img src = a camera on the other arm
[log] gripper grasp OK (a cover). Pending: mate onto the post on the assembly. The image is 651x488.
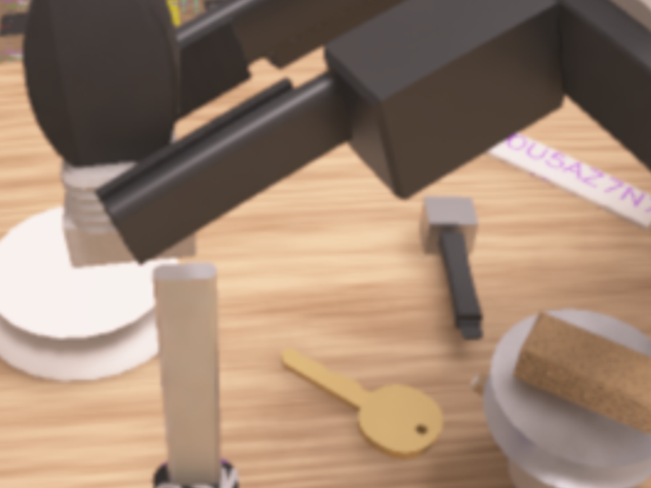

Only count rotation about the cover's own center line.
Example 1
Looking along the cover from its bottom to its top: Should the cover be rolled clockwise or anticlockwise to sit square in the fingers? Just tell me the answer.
clockwise
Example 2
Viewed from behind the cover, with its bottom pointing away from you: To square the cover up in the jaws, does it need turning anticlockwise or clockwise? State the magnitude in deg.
anticlockwise, 24°
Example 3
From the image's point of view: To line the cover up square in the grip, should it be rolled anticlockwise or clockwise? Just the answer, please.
anticlockwise
